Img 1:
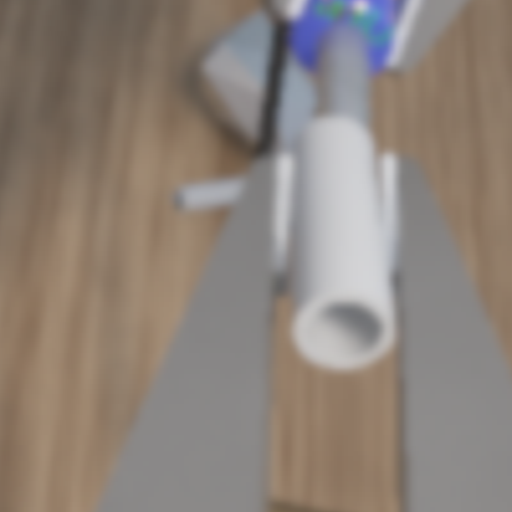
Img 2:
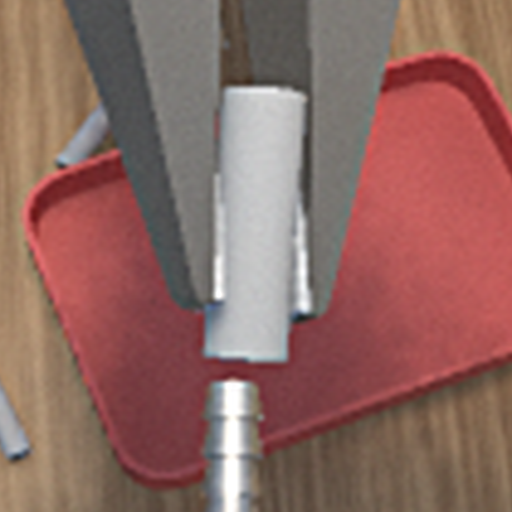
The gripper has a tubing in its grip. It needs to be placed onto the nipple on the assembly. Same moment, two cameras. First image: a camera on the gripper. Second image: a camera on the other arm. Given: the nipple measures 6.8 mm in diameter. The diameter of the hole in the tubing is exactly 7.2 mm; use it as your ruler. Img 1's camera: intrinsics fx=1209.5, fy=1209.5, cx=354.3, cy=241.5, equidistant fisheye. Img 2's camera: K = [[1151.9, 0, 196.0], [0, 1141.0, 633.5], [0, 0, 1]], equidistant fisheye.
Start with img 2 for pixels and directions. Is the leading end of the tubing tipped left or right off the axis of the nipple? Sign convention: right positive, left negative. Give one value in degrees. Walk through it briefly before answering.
Leading end at (244, 359)
30 mm back along its center line: (263, 99)
If it were straight, that would be at (247, 110)
The difference has a component of 15.9 px right
At about 8.85 px/mm, that's 15.9 / 8.85 = 1.8 mm
Its rear end leans asin(1.8 / 30) = 3° that way, so its leading end points left
Final answer: -3

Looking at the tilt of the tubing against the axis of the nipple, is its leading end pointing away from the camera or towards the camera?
away
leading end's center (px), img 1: (332, 151)
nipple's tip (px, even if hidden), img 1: (342, 137)
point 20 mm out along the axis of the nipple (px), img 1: (341, 269)
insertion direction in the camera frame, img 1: [0.00, -0.74, 0.67]
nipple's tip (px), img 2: (232, 384)
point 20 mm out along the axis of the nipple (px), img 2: (234, 213)
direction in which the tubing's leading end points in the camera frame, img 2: [-0.07, 0.96, 0.29]
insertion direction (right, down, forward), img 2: [-0.01, 0.99, 0.11]
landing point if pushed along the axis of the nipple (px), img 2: (244, 384)
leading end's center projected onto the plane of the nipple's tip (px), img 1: (332, 133)
